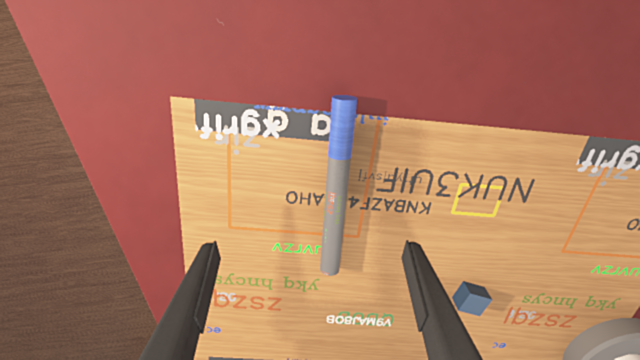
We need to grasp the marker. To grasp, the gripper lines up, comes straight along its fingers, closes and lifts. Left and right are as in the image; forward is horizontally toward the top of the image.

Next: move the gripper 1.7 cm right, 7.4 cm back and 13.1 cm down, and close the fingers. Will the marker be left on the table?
No

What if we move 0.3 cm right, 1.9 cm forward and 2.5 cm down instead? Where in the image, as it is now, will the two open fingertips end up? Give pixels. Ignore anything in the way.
(237, 165) and (402, 165)

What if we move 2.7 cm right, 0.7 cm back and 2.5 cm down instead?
(303, 224) and (453, 224)
